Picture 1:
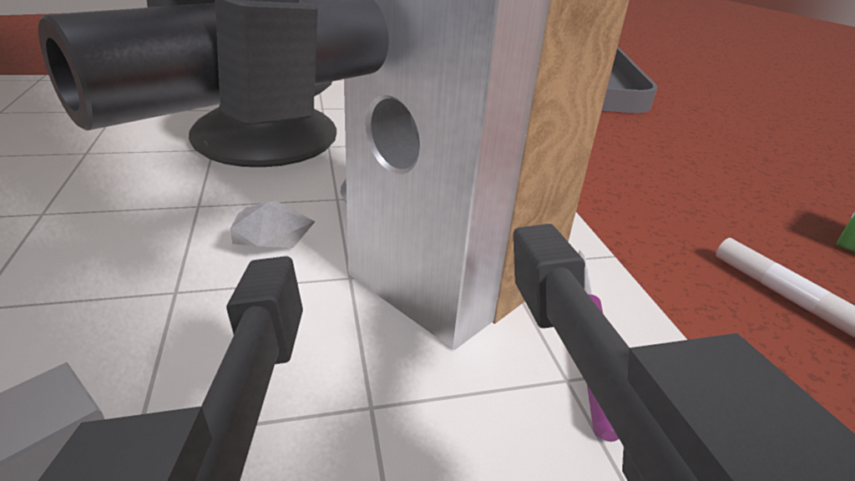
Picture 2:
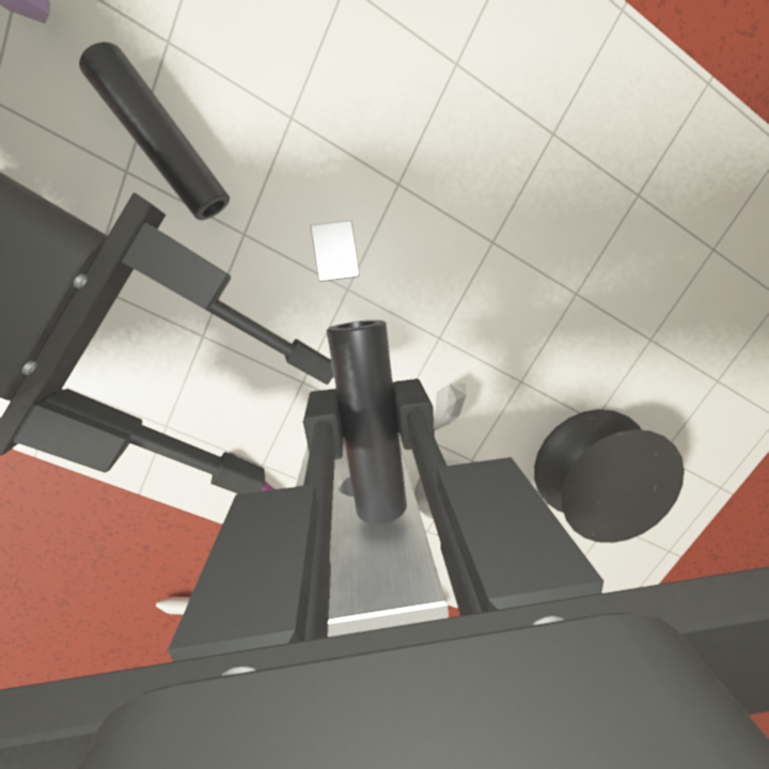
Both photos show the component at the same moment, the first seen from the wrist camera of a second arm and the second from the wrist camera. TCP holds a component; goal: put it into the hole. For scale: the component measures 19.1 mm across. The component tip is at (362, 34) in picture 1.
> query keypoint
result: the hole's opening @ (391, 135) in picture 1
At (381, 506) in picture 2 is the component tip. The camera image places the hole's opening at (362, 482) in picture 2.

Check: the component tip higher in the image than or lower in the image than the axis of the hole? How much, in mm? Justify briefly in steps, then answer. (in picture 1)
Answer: Tip at (362, 34), hole at (391, 135)
Gap along the axis ≈ 4.4 mm
Pushed straight in, it lands at (375, 32)
Its miss has a component of 103.4 px toward the top of the picture
Scale that way ≈ 3.92 px/mm
Offset = 103.4 / 3.92 = 26.4 mm
=> 26.4 mm higher

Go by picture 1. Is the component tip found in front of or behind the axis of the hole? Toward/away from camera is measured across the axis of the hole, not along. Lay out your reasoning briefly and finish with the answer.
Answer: Picture 1: tip at (362, 34), hole at (391, 135)
Picture 2: tip at (381, 506), hole at (362, 482)
Let g be the gap along the axis, d the offset away from picture 1's camera, and s the offset downward in picture 1
s ≈ -26.4 mm
In picture 1 it looks -0.9 mm out along the axis: 0.77 g + 0.63 d + 0.07 s = -0.9
In picture 2 it looks 5.7 mm across the axis (right is positive): 0.94 d - 0.35 s = 5.7
Solving: g = 4.3 mm, d = -3.8 mm
=> in front

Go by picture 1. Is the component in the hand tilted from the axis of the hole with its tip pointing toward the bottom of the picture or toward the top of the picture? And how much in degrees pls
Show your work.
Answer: Tip at (362, 34)
50 mm back along its center line: (163, 61)
If it were straight, that would be at (162, 65)
The difference has a component of 2.5 px toward the top of the picture
At about 5.7 px/mm, that's 2.5 / 5.7 = 0.4 mm
Its rear end leans asin(0.4 / 50) = 0° that way
=> 0°

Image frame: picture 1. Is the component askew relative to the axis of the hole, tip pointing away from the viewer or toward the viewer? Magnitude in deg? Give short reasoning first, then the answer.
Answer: Tip at (362, 34)
50 mm back along its center line: (163, 61)
If it were straight, that would be at (162, 65)
The difference has a component of 2.0 px toward the viewer
At about 1.96 px/mm, that's 2.0 / 1.96 = 1.0 mm
Its rear end leans asin(1.0 / 50) = 1° that way, so its tip points away from the viewer
=> 1° away

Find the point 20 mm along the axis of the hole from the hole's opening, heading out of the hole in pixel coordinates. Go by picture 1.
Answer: (333, 154)

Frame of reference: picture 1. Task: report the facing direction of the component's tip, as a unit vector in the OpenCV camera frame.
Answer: [0.67, -0.35, 0.65]

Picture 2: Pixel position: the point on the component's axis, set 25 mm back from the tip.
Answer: (372, 445)

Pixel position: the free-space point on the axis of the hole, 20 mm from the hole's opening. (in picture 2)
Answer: (356, 440)

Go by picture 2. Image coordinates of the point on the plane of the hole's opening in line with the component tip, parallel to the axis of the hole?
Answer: (382, 516)
